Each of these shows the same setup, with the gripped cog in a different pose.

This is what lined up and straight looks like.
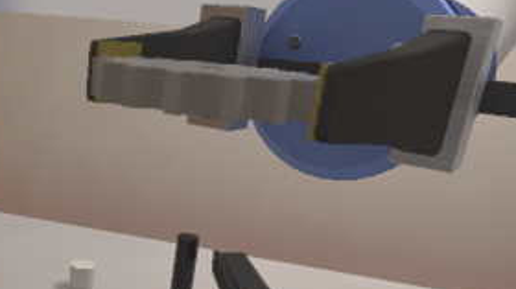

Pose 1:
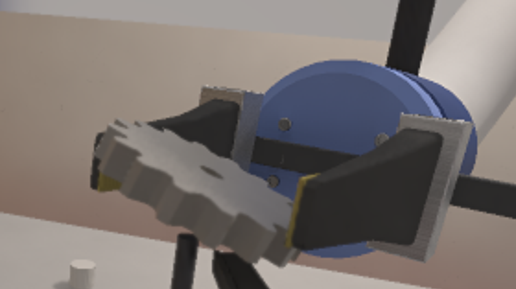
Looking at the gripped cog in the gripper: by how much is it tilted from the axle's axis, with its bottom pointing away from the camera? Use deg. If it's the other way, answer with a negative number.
1
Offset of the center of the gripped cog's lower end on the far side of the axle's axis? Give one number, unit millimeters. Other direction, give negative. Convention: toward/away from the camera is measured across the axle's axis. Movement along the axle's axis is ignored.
-1
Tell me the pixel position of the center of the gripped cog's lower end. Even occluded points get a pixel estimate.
(195, 200)
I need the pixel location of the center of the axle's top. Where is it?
(188, 236)
